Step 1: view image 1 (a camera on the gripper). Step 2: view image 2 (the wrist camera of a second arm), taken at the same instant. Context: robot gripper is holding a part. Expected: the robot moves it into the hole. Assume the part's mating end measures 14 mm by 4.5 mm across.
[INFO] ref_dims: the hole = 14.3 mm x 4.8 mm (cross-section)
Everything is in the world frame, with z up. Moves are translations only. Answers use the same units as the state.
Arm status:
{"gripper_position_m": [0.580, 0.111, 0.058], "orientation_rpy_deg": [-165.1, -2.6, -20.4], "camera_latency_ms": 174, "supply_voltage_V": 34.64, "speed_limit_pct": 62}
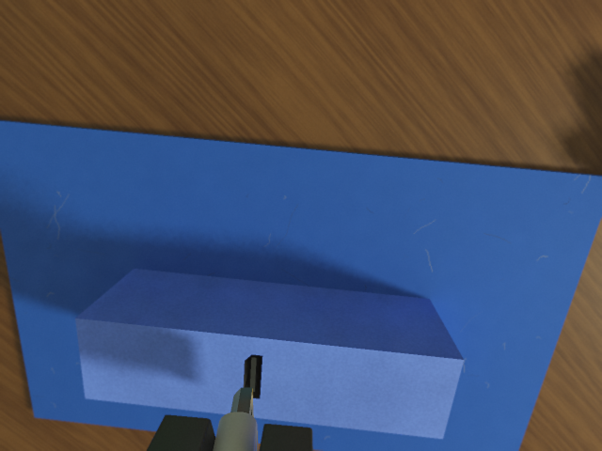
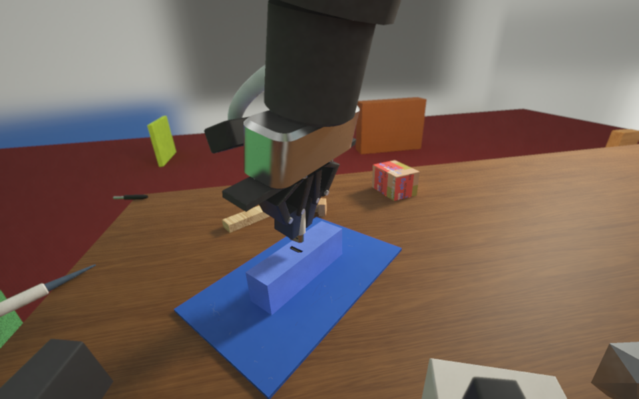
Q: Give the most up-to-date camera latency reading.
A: 174 ms
